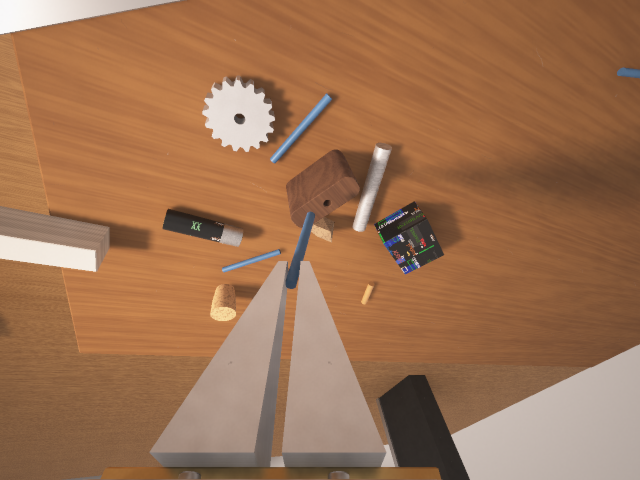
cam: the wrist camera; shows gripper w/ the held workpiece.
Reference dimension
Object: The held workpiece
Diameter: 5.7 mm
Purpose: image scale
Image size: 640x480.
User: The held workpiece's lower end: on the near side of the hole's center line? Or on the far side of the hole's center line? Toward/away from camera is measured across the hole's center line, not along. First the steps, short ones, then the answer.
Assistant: Tip at (310, 215), hole at (327, 203)
Gap along the axis ≈ 25.3 mm
Pushed straight in, it lands at (305, 194)
Its miss has a component of 15.0 px to the near side
Scale that way ≈ 1.11 px/mm
Offset = 15.0 / 1.11 = 13.5 mm
Final answer: near side

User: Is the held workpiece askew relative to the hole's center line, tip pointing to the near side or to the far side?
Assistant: far side

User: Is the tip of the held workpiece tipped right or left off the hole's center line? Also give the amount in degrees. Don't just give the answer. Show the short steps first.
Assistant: Tip at (310, 215)
50 mm back along its center line: (296, 265)
If it were straight, that would be at (324, 272)
The difference has a component of 24.6 px left
At about 1.89 px/mm, that's 24.6 / 1.89 = 13.0 mm
Its rear end leans asin(13.0 / 50) = 15° that way, so its tip points right
Final answer: right, 15°
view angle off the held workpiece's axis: 33°
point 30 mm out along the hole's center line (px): (336, 228)
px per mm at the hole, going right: 1.3
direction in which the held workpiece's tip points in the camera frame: [0.13, -0.60, 0.79]
